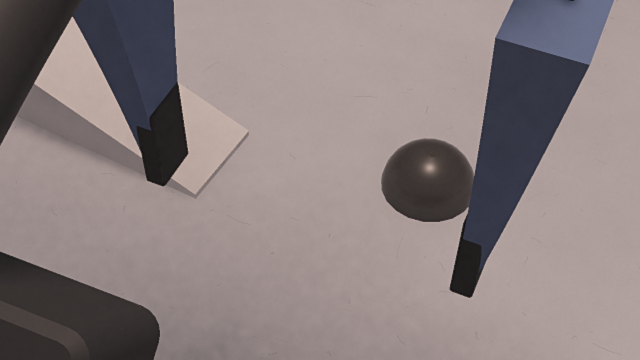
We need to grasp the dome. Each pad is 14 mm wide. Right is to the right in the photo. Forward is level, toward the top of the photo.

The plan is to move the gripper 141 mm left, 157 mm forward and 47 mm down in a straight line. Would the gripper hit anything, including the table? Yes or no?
No
